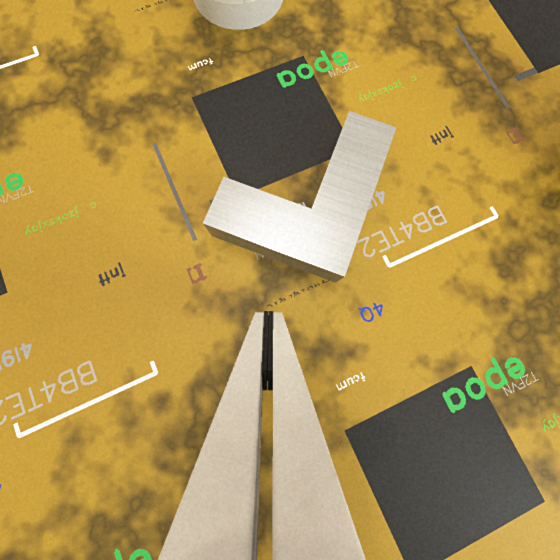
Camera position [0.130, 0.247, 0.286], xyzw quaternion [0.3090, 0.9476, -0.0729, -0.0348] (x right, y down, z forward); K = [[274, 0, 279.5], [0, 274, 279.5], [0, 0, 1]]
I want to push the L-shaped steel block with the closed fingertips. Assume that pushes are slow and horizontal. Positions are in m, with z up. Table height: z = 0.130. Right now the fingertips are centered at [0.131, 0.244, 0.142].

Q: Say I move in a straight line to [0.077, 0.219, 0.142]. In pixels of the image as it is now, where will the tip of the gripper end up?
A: [321, 224]

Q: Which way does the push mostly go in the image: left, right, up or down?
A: up

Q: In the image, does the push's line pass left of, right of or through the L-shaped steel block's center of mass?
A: Right of it

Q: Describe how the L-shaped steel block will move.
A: It slides, and turns counterclockwise by about 15° (seen from above).

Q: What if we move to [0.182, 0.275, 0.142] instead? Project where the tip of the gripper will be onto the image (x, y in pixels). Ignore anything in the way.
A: [222, 433]
